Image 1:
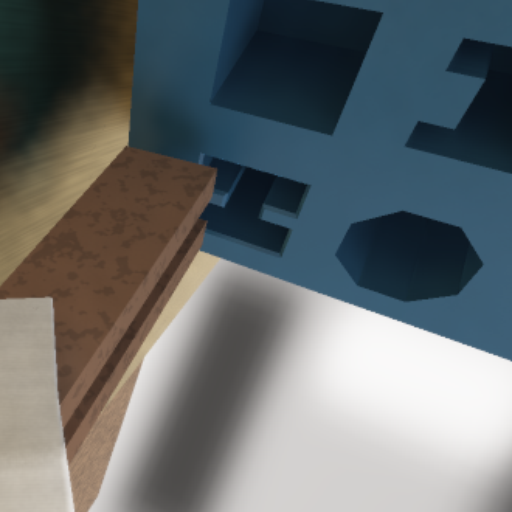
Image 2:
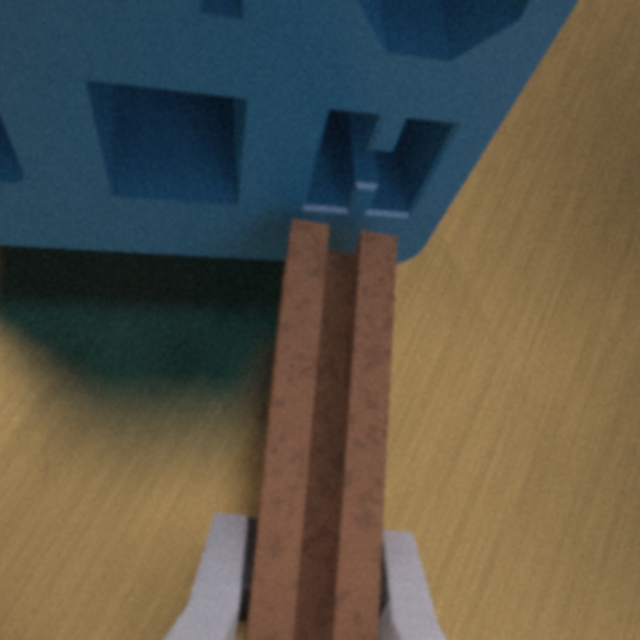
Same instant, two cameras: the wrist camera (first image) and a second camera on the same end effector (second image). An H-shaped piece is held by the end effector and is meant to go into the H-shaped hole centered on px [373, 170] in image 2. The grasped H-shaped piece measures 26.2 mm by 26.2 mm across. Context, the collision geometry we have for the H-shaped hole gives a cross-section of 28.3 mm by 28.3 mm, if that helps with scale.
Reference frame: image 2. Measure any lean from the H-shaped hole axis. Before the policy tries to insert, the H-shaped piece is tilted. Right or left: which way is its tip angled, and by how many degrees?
Right, 9 degrees
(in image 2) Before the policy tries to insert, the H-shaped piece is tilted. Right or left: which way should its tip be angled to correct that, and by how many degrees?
Left, 9 degrees
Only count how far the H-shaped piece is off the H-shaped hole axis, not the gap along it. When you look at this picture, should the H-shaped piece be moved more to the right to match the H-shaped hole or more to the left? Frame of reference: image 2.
right
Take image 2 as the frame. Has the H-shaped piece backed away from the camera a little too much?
Yes
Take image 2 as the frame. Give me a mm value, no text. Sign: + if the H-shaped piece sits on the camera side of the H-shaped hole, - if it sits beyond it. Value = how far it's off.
-17.1
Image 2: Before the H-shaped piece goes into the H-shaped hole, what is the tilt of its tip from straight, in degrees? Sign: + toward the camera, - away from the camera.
-3°
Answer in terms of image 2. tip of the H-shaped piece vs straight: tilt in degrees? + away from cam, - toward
+3°
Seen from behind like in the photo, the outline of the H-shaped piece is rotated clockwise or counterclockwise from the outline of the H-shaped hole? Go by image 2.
counterclockwise
